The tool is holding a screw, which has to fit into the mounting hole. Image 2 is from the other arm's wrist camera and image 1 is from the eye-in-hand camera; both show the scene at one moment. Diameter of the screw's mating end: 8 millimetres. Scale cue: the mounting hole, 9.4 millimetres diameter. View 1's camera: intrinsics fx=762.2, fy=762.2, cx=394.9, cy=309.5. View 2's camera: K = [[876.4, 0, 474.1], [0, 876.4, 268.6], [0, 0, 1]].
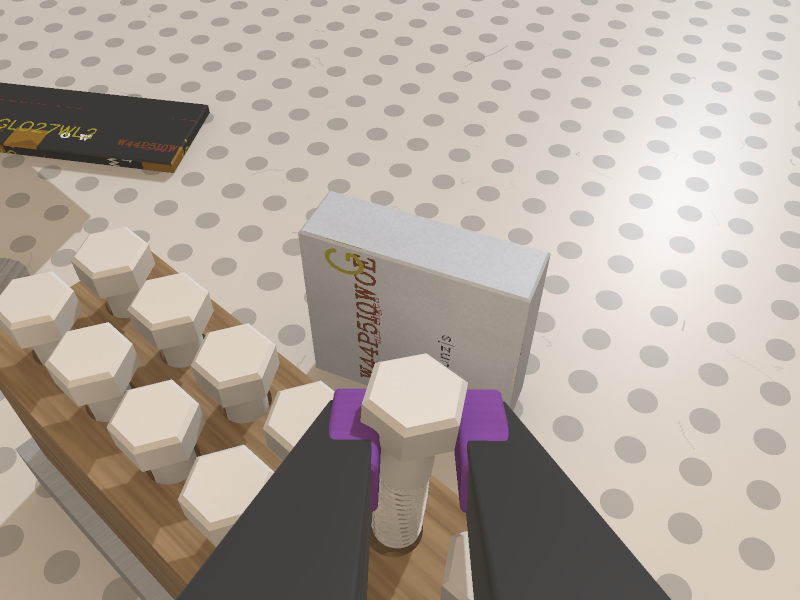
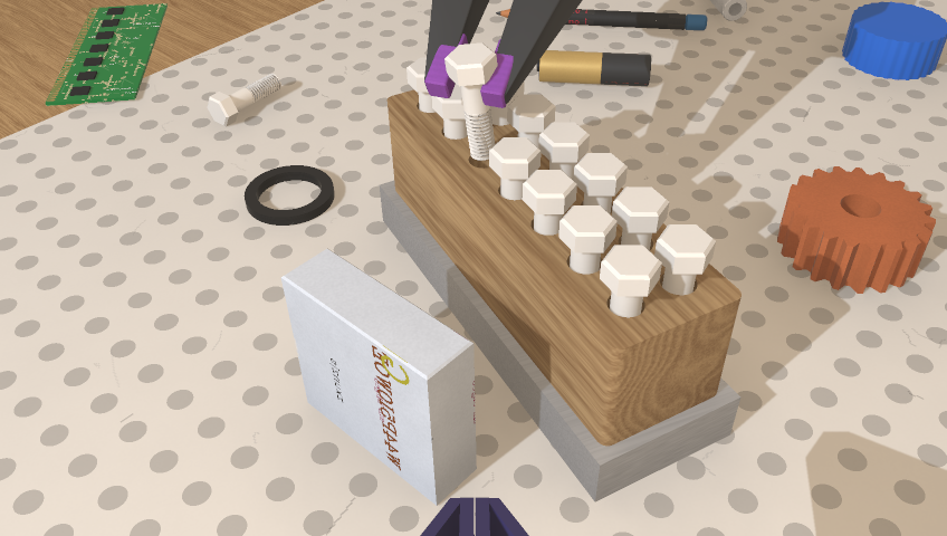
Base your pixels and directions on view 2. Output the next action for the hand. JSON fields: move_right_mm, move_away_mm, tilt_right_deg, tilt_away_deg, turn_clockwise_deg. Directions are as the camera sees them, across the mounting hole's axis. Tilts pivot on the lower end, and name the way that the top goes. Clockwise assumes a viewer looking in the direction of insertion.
{"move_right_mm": 0.2, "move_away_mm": -0.6, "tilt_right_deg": 6, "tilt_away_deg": 3, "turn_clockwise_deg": 0}
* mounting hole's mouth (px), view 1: [393, 528]
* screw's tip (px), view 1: [396, 526]
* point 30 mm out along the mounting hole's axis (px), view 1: [392, 427]
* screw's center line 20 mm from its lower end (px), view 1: [407, 453]
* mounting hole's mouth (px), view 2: [484, 159]
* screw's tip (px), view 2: [483, 153]
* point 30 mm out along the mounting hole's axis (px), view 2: [483, 70]
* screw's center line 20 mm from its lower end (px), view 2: [475, 96]
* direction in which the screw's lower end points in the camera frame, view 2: [0.11, 0.71, 0.69]
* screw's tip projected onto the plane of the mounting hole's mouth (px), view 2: [483, 158]
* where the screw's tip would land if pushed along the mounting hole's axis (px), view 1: [396, 531]
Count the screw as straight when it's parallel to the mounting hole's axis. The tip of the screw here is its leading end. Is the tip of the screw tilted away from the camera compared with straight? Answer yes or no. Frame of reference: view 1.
no
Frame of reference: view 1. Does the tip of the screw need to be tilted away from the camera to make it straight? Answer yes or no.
yes
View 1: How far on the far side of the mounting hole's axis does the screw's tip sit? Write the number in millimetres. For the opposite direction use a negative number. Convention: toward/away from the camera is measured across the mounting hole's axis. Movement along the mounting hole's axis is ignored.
-0.5
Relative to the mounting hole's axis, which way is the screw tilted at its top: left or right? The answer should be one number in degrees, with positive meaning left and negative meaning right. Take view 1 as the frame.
-5
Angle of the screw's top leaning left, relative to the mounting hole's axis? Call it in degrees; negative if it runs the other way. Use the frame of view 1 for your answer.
-5
